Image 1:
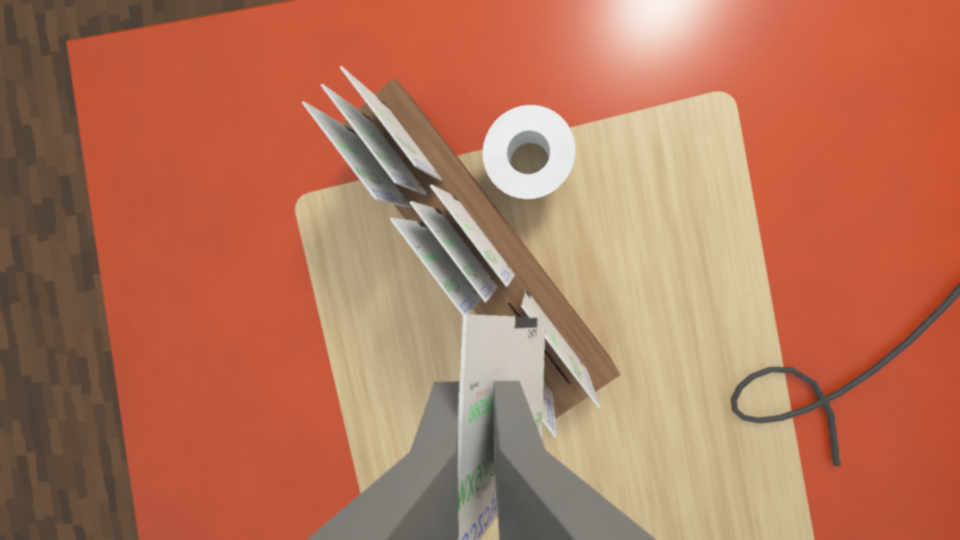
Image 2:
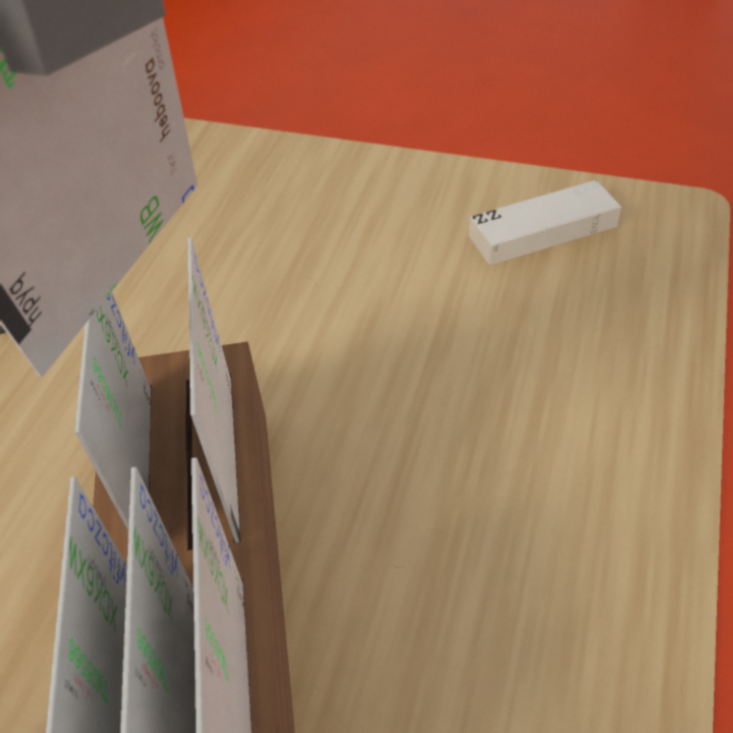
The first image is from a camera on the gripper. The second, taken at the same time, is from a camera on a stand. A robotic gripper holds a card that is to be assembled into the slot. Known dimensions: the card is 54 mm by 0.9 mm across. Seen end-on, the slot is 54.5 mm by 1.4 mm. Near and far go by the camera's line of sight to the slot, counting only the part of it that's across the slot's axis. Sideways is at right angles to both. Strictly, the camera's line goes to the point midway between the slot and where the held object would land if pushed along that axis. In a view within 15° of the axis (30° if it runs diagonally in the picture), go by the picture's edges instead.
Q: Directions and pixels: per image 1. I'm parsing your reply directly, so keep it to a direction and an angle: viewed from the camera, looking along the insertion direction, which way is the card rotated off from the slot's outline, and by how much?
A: clockwise 37°

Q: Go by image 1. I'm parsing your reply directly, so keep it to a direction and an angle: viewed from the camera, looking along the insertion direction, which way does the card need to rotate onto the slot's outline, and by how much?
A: counterclockwise 37°

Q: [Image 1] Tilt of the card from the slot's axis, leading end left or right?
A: Right

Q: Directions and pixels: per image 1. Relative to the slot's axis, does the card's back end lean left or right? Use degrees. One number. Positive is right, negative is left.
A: -12

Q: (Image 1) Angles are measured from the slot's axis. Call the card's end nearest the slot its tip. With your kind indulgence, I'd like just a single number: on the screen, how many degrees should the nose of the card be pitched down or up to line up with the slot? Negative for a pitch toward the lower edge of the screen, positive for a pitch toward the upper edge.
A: +10°

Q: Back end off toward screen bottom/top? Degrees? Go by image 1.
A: Toward screen top, 10°

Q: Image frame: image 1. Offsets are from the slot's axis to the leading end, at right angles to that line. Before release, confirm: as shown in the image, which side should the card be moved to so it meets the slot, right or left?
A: Left

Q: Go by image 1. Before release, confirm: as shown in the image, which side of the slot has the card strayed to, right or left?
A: Right

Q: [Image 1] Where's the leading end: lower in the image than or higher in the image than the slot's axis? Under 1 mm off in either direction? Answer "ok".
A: Lower

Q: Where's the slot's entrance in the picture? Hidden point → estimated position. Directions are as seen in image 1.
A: (539, 343)

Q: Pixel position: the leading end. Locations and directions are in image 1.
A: (542, 386)

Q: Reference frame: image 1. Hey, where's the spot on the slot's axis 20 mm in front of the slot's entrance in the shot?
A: (539, 352)

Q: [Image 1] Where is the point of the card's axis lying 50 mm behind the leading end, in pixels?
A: (506, 409)

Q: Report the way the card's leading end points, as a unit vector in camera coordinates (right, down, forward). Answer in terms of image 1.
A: [0.35, 0.10, 0.93]

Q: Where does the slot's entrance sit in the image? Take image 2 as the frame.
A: (189, 457)

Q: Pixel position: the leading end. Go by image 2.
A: (123, 275)

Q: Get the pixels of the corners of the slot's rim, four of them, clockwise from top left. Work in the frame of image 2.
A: (185, 382), (190, 382), (193, 545), (187, 546)

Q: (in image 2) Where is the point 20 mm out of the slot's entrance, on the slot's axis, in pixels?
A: (172, 412)

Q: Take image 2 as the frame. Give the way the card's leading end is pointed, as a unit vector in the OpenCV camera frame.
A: [-0.05, 0.43, 0.90]

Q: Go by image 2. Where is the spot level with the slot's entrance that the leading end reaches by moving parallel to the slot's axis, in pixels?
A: (189, 451)

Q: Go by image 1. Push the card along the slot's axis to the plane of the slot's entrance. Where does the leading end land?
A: (541, 346)

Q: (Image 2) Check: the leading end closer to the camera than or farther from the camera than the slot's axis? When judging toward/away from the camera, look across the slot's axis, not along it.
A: Farther
